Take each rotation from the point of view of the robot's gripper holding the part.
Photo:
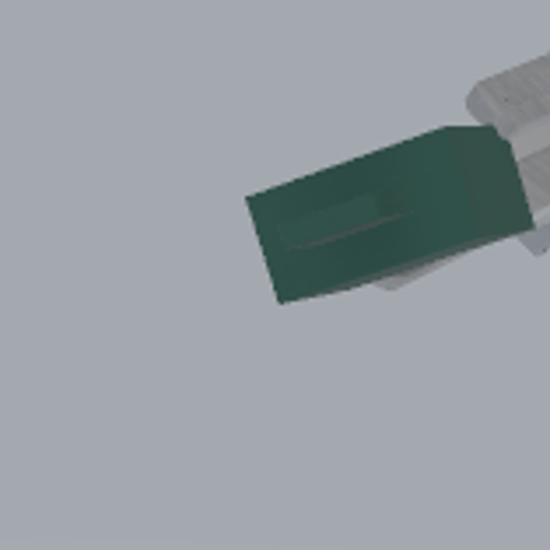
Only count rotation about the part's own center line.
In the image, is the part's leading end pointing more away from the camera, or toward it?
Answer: Toward
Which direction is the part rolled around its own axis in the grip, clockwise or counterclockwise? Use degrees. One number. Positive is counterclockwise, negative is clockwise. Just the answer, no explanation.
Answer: +30
